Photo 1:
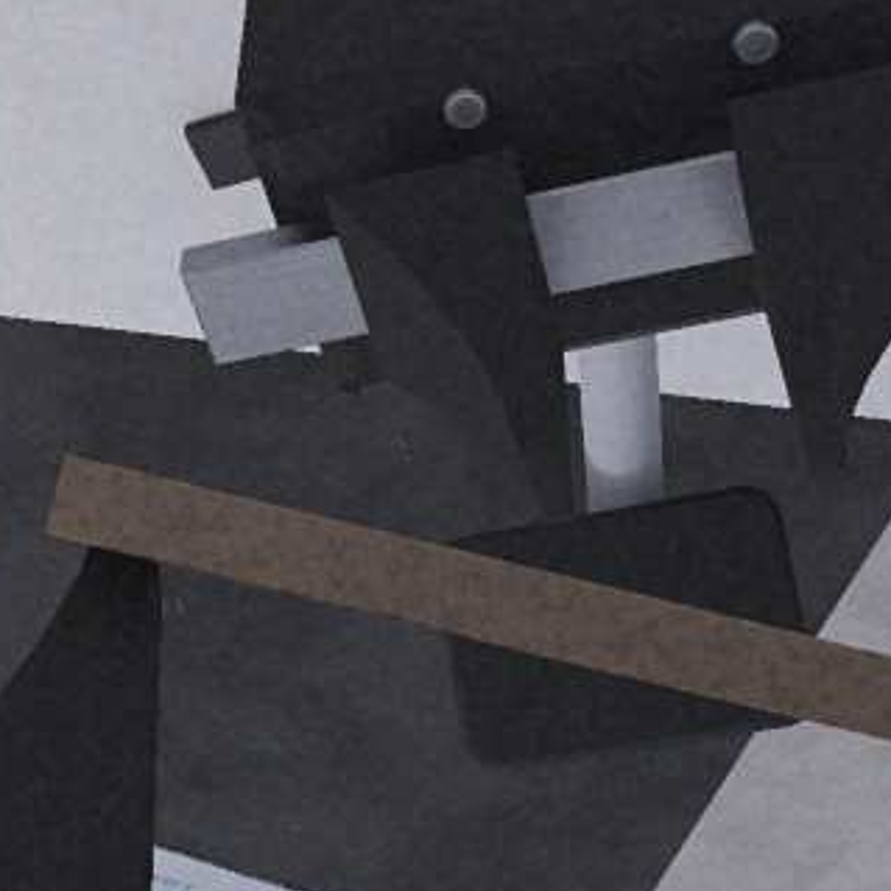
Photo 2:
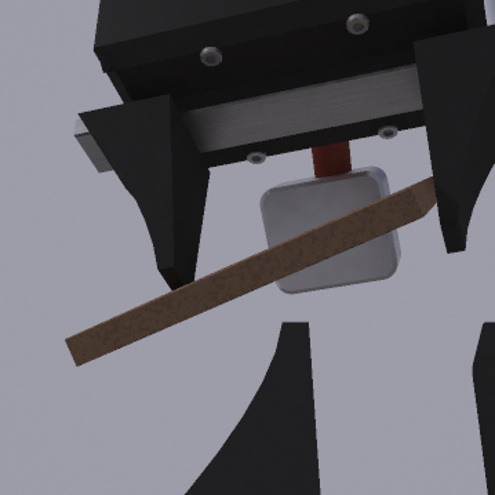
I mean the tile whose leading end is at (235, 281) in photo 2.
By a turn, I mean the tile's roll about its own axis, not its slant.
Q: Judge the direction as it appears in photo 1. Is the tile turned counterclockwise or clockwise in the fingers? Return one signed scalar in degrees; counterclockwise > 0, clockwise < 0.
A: -14
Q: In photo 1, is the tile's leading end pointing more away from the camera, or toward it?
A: away
